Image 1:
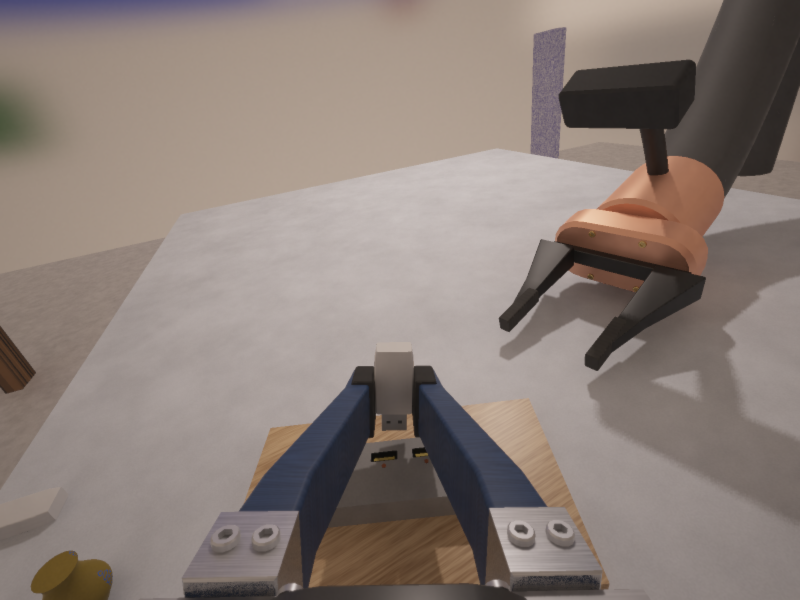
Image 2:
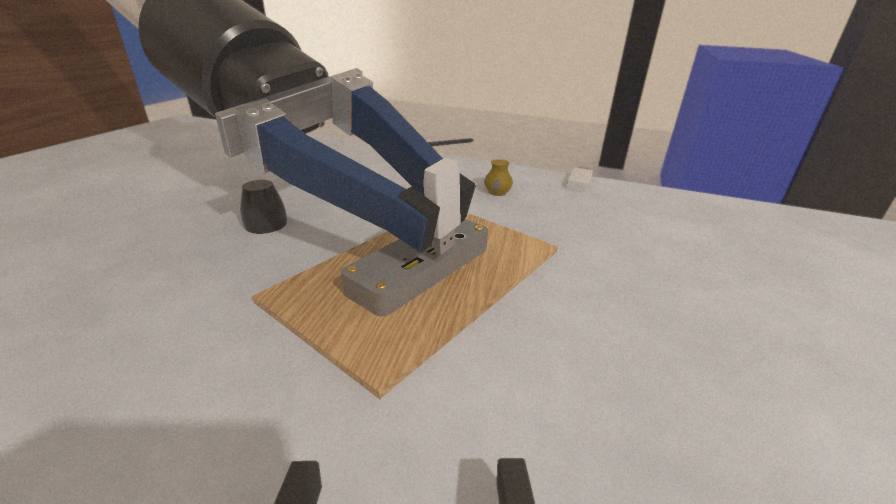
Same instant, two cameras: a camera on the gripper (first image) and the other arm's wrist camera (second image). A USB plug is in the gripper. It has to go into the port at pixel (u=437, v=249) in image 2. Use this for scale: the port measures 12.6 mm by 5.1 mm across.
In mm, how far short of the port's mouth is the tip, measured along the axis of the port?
7.1 mm

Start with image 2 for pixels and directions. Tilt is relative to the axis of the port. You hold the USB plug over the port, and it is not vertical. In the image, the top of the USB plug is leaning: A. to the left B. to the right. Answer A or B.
A

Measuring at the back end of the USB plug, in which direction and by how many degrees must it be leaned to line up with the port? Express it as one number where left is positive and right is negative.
-3°

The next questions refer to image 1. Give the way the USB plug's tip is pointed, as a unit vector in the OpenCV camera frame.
[-0.01, 0.89, 0.45]

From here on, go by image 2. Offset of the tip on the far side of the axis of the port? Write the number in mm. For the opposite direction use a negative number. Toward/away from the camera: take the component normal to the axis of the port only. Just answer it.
-10.9

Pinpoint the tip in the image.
(444, 248)

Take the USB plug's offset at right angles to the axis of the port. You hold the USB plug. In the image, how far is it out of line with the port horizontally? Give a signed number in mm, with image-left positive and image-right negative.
-4.0 mm

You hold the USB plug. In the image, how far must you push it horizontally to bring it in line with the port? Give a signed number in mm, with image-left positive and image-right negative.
+4.0 mm

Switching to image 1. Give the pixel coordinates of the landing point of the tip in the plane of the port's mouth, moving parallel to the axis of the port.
(396, 437)

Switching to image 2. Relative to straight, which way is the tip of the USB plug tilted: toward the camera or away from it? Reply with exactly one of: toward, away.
away

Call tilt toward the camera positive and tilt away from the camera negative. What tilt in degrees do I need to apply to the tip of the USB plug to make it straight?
+8°

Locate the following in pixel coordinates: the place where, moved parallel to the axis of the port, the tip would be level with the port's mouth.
(444, 259)

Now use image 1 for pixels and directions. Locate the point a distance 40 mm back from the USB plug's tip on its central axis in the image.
(394, 359)

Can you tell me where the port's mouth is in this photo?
(384, 456)

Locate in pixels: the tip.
(394, 427)

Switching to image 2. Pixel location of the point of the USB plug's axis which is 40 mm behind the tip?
(441, 179)

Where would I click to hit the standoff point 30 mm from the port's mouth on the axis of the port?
(438, 198)

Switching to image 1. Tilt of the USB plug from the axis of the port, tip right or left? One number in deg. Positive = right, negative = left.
-8

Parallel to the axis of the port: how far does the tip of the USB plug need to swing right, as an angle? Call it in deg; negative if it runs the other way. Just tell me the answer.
+8

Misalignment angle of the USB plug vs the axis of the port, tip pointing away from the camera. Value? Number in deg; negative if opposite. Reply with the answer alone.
-1
